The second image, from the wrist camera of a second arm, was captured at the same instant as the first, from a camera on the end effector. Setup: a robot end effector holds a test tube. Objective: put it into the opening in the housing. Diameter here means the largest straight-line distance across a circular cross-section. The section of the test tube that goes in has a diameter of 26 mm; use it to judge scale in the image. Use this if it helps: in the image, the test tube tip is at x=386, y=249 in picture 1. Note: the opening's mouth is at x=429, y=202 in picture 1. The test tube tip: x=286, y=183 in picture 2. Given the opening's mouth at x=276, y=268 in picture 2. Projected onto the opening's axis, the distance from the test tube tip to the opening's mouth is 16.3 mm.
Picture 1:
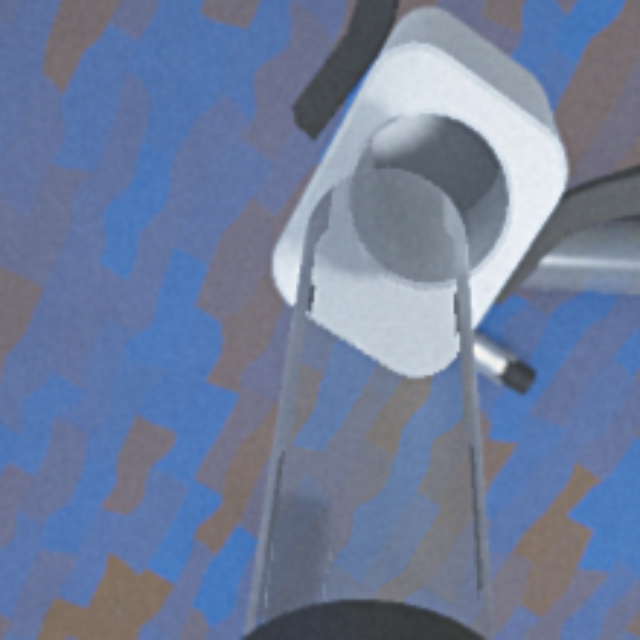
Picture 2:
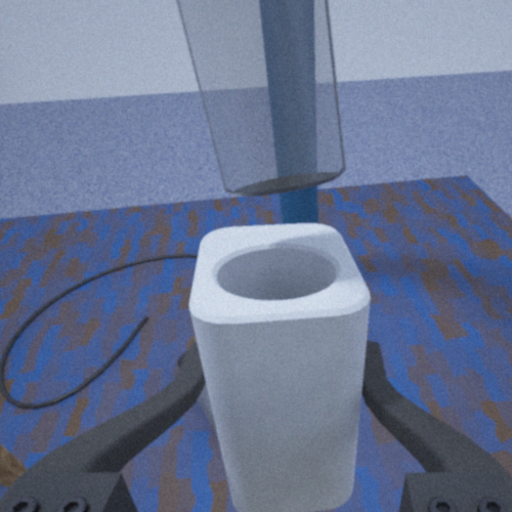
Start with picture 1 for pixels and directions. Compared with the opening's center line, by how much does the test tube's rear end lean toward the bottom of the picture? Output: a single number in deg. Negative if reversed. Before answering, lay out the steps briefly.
Leading end at x=386, y=249
50 mm back along its center line: x=379, y=420
If it were straight, that would be at x=360, y=350
The difference has a component of 71.9 px toward the bottom of the picture
At about 7.69 px/mm, that's 71.9 / 7.69 = 9.3 mm
Its rear end leans asin(9.3 / 50) = 11° that way, so its leading end points toward the top of the picture
=> 11
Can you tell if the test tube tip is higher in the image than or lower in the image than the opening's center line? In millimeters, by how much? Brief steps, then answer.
Leading end at x=386, y=249, opening at x=429, y=202
Gap along the axis ≈ 16.3 mm
Pushed straight in, it lands at x=392, y=225
Its miss has a component of 22.6 px toward the bottom of the picture
Scale that way ≈ 6.26 px/mm
Offset = 22.6 / 6.26 = 3.6 mm
=> 3.6 mm lower
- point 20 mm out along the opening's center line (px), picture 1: x=424, y=231
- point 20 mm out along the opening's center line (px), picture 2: x=270, y=172
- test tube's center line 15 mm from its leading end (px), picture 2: x=271, y=100
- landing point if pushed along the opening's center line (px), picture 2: x=289, y=255
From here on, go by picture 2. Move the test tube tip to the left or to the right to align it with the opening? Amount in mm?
3.0 mm left
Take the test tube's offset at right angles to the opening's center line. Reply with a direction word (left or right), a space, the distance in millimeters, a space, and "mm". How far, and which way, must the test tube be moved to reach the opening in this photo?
left 3.0 mm
